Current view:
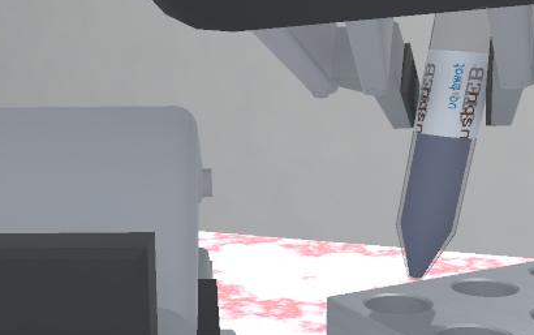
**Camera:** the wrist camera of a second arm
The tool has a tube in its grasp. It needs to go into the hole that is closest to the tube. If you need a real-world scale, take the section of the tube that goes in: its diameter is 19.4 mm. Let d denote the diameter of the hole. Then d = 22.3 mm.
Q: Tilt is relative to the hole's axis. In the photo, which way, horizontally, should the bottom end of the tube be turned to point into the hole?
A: Right
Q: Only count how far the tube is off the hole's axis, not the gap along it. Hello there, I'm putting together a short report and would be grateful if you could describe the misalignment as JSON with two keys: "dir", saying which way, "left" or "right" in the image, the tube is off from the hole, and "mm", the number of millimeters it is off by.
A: {"dir": "right", "mm": 5.4}
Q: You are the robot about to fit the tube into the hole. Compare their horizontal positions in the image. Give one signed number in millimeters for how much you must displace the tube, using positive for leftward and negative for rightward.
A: +5.4 mm
